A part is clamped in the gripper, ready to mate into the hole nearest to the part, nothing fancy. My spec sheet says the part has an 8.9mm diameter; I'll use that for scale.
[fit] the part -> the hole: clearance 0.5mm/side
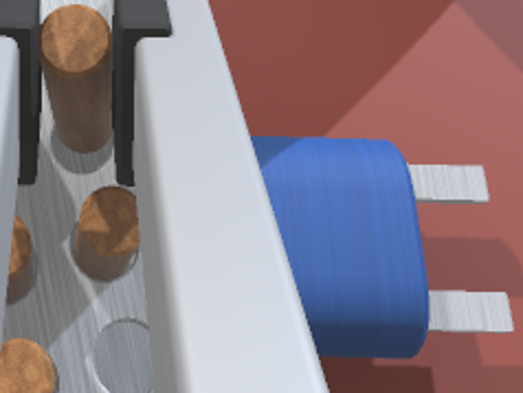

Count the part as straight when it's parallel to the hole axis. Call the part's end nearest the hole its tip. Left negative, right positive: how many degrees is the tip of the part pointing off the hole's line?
4°
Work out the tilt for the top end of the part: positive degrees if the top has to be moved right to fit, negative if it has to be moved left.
+4°
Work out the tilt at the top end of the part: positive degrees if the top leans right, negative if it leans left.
-4°
